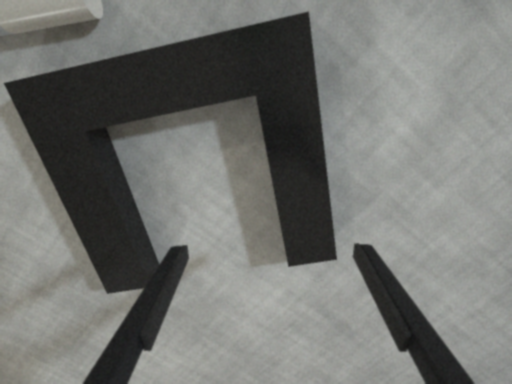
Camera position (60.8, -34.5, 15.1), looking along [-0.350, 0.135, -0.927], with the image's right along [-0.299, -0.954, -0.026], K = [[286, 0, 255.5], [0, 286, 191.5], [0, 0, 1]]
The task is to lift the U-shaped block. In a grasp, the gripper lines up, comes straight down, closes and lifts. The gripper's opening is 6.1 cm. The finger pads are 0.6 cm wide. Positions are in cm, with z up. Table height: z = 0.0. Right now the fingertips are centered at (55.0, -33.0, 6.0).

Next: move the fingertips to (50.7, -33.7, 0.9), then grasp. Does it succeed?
No

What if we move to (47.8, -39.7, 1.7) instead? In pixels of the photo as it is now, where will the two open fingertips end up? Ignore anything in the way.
(363, 281) and (472, 281)

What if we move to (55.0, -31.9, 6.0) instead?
(162, 258) and (323, 256)

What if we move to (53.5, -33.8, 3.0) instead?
(231, 238) and (357, 237)

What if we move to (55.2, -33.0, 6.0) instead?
(186, 246) and (351, 245)

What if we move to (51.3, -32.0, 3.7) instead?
(211, 289) and (334, 288)

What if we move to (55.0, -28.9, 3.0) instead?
(127, 236) and (251, 235)

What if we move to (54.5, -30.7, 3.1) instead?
(163, 237) and (289, 235)

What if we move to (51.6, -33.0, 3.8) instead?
(226, 282) and (352, 281)
